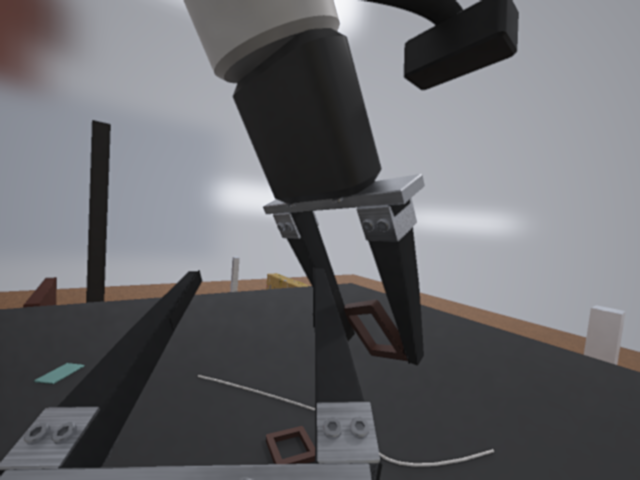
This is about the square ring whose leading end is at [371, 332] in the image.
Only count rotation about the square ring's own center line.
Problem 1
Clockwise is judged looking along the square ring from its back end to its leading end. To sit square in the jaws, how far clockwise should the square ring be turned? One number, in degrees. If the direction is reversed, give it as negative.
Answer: -24
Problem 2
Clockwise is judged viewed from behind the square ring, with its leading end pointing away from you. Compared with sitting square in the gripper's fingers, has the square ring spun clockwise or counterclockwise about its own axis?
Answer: clockwise
